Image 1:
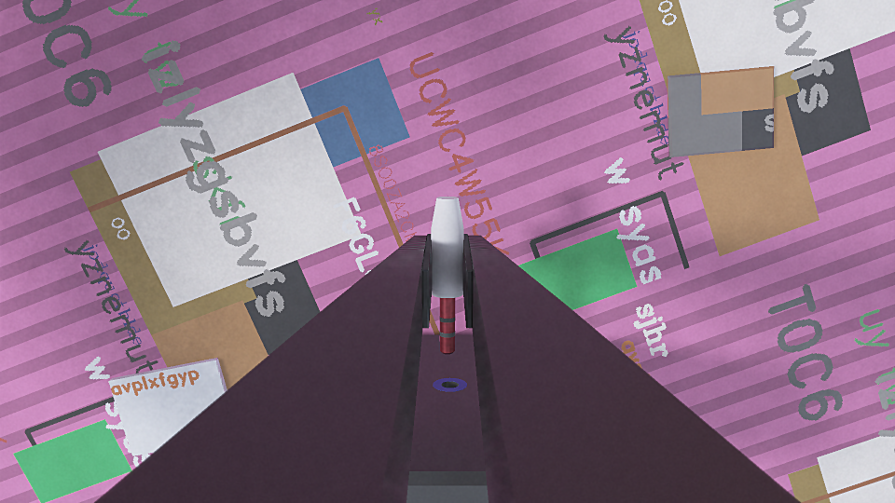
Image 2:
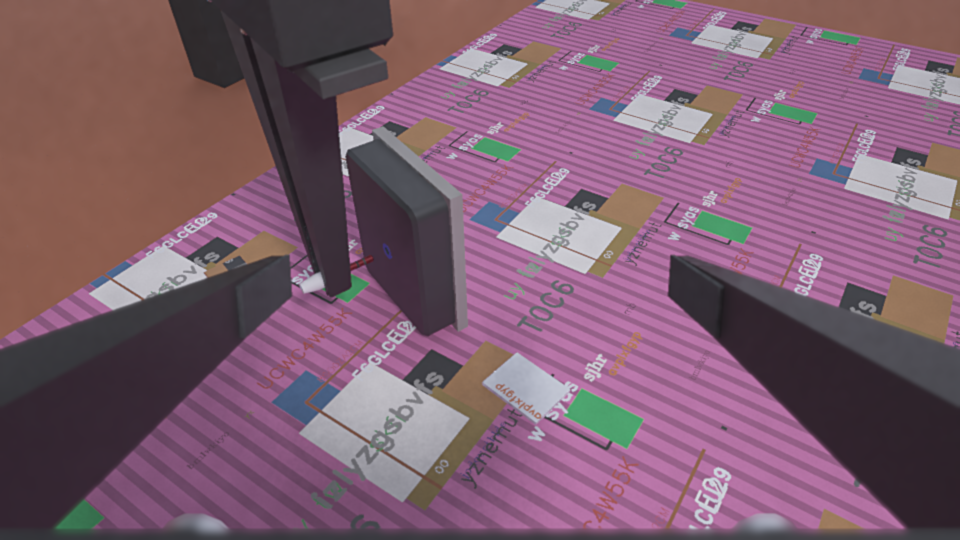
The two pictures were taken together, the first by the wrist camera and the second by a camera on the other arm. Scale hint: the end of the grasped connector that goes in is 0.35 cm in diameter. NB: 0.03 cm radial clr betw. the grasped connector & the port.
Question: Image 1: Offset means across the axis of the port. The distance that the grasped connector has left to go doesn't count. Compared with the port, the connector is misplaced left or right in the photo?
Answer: Left
